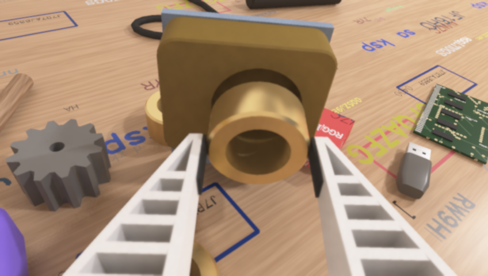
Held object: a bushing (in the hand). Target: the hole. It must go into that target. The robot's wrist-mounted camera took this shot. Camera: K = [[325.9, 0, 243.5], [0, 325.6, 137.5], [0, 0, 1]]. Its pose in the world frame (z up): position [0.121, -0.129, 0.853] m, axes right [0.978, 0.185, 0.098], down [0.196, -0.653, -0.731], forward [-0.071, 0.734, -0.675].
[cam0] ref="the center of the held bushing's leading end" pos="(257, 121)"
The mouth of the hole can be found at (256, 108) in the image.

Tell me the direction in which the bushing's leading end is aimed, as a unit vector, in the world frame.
[-0.17, 0.99, 0.01]
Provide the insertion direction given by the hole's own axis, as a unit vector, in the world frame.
[-0.21, 0.98, 0.00]
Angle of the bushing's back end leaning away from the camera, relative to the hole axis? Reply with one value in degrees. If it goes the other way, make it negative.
0
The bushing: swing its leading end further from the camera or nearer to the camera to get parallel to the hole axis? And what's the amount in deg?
0 deg
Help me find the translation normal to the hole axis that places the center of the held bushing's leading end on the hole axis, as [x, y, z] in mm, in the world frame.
[0.0, 0.0, 0.1]
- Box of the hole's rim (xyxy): [211, 68, 302, 141]
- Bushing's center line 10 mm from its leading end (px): (257, 140)
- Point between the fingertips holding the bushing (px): (258, 143)
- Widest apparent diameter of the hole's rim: 91 px
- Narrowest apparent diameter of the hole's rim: 72 px
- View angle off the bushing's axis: 40 deg
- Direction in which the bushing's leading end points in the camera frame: [0.02, -0.69, 0.73]
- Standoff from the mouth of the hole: 7.5 mm
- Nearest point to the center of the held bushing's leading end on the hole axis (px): (257, 121)
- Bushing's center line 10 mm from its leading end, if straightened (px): (258, 140)
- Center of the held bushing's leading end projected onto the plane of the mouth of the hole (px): (256, 108)
